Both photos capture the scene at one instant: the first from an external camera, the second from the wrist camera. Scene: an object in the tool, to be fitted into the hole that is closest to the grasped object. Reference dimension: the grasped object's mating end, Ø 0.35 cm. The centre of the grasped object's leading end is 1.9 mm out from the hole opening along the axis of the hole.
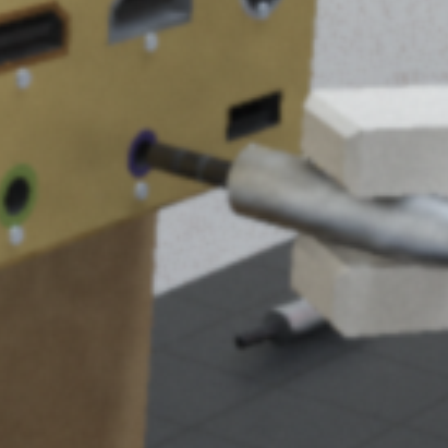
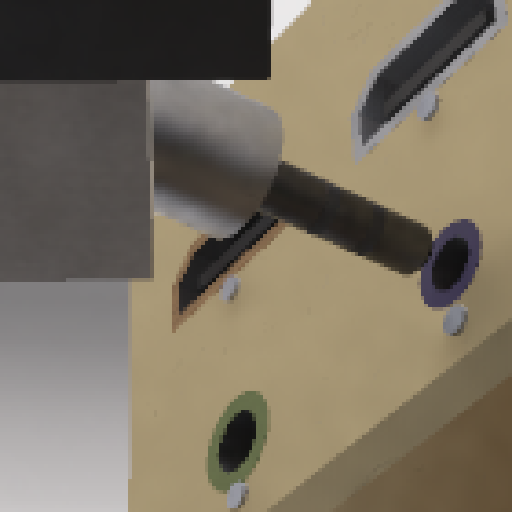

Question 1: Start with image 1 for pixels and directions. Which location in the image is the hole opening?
(142, 153)
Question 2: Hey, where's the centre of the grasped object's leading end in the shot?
(152, 154)
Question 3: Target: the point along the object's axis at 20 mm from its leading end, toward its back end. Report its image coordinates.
(290, 192)
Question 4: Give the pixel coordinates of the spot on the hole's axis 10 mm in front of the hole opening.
(210, 172)
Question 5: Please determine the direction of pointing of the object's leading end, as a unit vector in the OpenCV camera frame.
[-0.87, -0.24, 0.44]
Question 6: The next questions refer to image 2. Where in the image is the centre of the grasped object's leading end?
(420, 253)
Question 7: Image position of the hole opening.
(450, 264)
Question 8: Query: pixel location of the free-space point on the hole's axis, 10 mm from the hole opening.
(325, 208)
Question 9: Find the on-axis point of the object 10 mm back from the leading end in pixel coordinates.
(294, 196)
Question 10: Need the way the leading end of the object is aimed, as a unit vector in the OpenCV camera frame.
[0.84, 0.36, 0.41]
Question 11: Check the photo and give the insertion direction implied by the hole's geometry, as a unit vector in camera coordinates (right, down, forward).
[0.84, 0.36, 0.42]
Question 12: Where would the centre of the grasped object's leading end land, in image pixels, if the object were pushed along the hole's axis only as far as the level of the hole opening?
(443, 263)
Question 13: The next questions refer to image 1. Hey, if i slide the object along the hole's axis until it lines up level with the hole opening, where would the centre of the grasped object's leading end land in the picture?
(139, 151)
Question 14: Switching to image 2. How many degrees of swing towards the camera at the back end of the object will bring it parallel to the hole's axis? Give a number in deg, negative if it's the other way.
0.3
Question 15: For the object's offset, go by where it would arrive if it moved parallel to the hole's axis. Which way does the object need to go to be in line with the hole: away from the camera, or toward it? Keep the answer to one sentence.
It needs to go toward the camera.
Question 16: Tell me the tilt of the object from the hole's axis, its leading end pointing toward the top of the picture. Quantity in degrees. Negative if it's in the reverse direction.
-0.1
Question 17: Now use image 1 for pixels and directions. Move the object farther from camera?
Yes
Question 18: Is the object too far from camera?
No
